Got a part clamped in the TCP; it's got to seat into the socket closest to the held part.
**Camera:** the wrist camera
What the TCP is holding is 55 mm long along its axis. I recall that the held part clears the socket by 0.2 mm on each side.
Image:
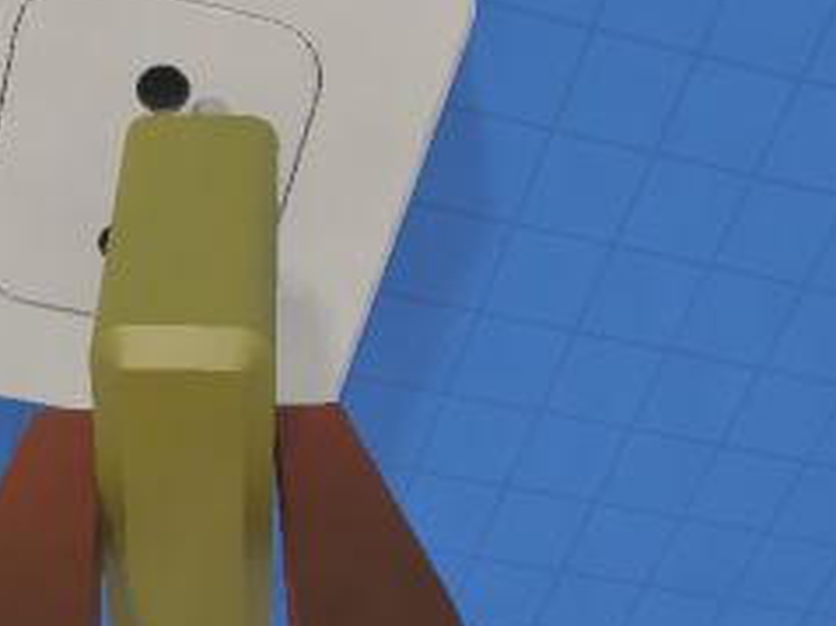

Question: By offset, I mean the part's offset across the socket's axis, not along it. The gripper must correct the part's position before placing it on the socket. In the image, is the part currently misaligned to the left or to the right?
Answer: To the right
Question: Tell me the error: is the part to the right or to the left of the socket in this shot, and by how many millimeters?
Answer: To the right, 7.3 millimeters
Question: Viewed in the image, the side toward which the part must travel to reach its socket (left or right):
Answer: Left
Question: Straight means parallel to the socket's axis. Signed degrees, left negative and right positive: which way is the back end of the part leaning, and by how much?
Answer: -3.8°
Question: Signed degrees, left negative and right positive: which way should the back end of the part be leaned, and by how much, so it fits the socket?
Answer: +3.8°
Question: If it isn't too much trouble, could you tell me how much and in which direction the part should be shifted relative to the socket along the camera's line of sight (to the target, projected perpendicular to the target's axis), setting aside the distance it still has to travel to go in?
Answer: 2.9 mm toward the camera
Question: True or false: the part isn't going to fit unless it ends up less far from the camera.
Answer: True
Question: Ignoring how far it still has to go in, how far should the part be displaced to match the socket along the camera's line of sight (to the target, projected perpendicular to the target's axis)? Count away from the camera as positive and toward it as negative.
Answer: -2.9 mm
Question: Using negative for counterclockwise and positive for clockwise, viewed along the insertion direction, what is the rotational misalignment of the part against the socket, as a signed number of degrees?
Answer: -14.6°
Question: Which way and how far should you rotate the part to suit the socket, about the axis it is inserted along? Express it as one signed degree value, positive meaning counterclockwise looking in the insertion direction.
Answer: -14.6°
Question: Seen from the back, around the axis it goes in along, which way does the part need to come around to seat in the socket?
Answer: Clockwise
